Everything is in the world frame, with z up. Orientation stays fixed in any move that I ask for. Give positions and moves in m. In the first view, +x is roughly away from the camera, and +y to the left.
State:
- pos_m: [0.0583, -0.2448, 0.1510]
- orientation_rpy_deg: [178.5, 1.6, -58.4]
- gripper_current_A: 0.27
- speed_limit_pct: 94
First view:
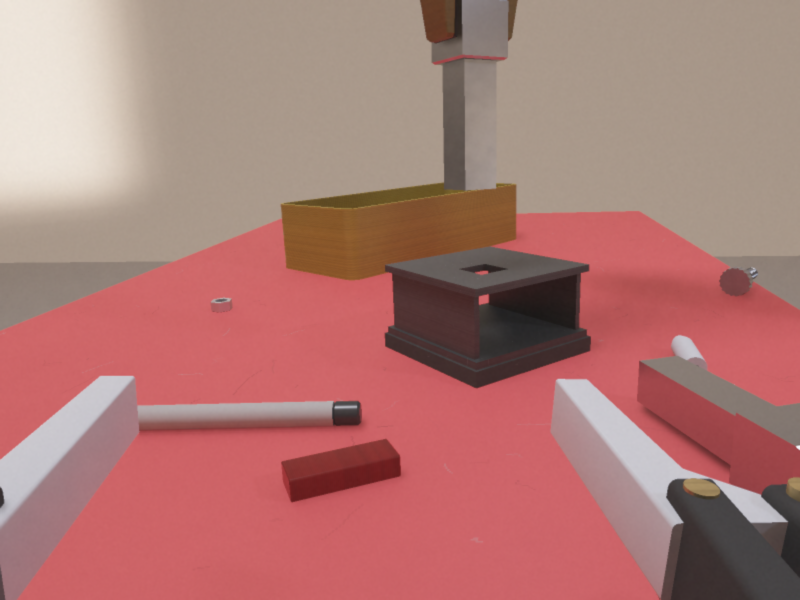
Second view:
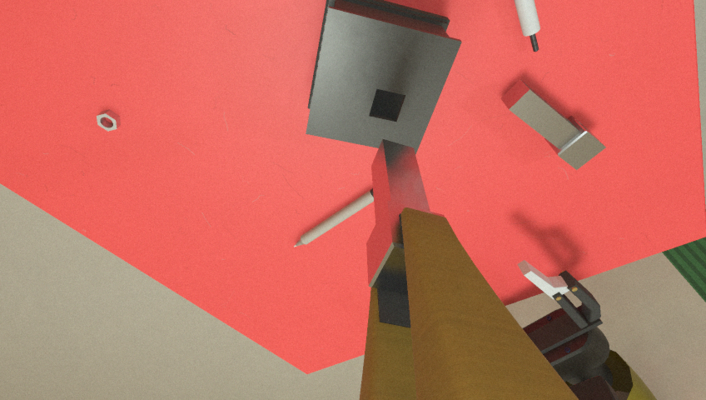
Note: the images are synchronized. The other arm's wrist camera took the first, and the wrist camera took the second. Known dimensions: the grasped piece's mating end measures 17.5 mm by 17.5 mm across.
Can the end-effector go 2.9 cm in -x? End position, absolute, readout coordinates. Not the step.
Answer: [0.0293, -0.2448, 0.1510]

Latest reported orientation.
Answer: [178.5, 1.6, -58.4]
